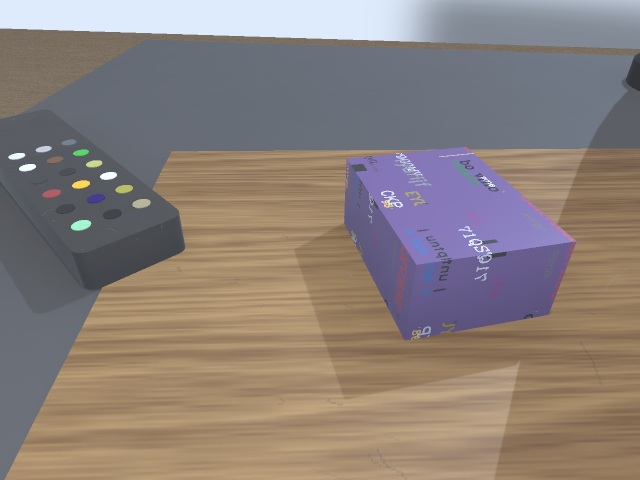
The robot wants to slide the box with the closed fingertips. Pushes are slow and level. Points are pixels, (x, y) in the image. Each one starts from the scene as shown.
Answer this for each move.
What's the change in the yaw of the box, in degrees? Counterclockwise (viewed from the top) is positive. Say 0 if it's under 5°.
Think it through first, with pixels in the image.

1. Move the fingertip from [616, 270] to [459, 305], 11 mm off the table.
Center of mass: [439, 230]
Looking along the push, its line passes 35 mm left of the center of mass.
Pushing on the left turns it clockwise.
Answer: -44

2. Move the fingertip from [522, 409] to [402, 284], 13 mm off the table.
Center of mass: [439, 230]
Looking along the push, its line passes 29 mm left of the center of mass.
Pushing on the left turns it clockwise.
Answer: -21

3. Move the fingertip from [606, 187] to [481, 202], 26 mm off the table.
Center of mass: [439, 230]
The line of the push goes through the center of mass.
That leaves almost no lever to turn it.
Answer: 0
